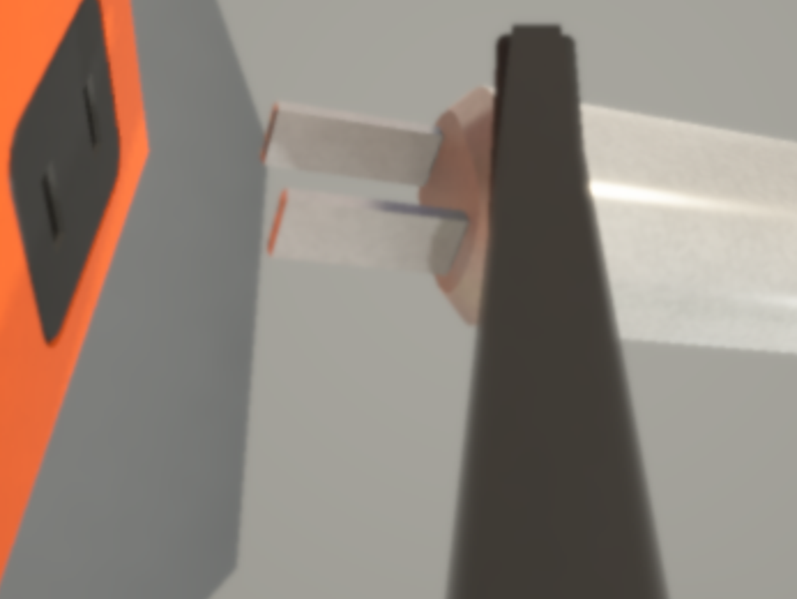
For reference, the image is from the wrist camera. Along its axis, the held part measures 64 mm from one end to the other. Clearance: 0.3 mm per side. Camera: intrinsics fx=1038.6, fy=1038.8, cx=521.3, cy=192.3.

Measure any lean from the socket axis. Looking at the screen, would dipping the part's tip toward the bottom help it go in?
Yes
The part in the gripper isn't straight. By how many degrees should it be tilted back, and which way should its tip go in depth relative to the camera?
15°, tip away from the camera
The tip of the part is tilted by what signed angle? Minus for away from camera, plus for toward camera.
+15°
